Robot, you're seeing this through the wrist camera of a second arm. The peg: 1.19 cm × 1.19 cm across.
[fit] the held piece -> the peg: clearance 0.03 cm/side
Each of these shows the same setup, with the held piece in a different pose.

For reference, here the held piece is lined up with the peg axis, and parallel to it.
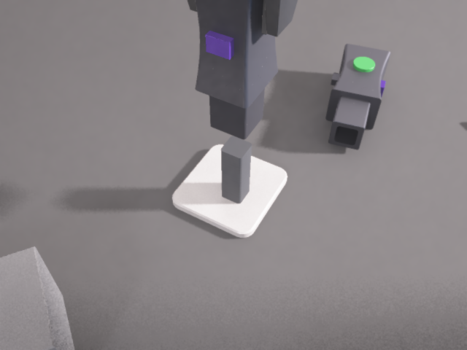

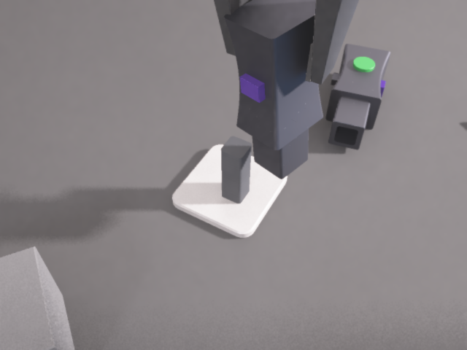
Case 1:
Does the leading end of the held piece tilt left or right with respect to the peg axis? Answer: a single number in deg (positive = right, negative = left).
+6

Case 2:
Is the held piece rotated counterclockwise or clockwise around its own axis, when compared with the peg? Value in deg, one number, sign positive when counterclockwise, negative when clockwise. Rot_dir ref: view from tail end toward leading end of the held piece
-18

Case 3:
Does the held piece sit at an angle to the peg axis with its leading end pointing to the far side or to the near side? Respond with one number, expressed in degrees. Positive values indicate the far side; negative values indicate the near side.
-2

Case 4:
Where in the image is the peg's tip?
[236, 146]

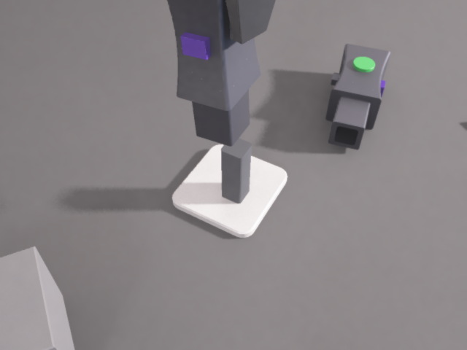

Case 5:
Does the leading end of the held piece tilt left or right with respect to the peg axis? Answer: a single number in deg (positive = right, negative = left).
+3

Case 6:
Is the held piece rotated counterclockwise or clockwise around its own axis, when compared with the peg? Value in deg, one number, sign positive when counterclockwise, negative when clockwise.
+2

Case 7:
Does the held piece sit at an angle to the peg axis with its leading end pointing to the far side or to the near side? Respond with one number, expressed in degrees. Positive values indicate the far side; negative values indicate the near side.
-4

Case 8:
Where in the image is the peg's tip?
[236, 146]

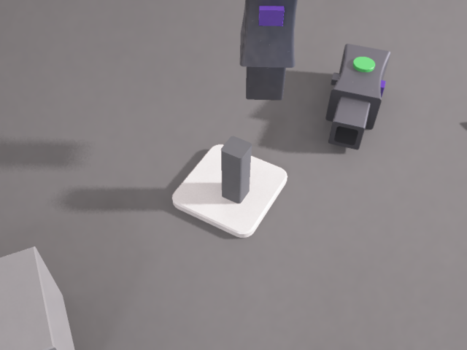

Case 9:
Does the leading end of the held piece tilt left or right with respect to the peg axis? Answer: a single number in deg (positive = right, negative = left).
0

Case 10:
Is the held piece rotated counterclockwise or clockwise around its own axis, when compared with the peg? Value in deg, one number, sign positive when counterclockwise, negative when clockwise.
+28

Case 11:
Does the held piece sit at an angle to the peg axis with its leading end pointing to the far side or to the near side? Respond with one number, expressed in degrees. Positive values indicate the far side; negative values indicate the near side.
0

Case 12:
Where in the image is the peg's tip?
[236, 146]

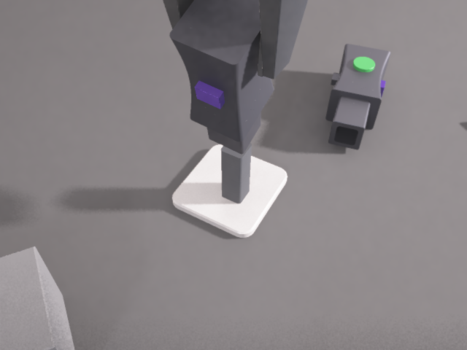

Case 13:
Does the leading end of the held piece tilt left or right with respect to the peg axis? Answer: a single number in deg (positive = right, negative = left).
+3

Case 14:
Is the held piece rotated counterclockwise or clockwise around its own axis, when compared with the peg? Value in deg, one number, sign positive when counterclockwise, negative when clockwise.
0

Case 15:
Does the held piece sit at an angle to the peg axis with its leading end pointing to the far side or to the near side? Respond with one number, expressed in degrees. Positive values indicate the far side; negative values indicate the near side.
+17

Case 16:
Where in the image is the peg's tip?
[236, 146]

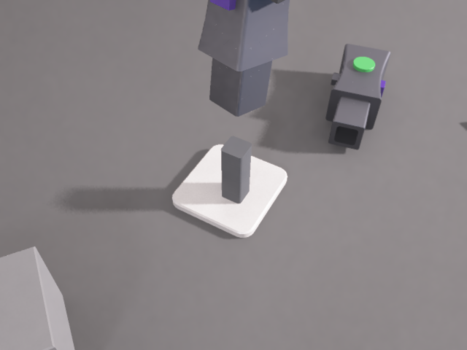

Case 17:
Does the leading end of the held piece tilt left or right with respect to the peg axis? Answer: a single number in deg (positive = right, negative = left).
-5

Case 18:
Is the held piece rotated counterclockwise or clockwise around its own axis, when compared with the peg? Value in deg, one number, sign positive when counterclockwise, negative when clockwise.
-17

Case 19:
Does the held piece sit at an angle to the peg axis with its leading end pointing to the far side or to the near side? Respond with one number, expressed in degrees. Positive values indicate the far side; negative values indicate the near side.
-10

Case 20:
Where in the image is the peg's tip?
[236, 146]

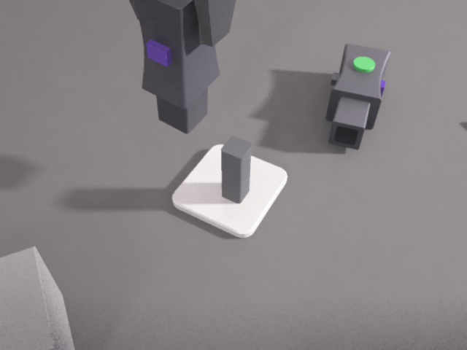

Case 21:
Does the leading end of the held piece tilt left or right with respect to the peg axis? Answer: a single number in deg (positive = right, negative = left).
-2

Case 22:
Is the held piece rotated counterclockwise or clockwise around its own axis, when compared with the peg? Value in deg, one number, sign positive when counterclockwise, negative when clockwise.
-3

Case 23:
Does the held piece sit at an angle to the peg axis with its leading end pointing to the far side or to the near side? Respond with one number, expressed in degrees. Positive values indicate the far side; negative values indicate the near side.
+4

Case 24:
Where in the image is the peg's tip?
[236, 146]

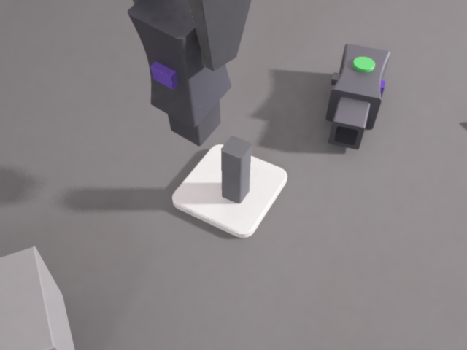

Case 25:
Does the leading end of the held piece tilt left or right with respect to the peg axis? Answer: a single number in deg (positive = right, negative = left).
+2

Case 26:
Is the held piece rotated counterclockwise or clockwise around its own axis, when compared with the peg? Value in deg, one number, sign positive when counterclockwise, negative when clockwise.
-5

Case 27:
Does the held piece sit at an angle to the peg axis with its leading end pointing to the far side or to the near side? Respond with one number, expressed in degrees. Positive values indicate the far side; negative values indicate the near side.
+11

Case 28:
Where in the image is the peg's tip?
[236, 146]
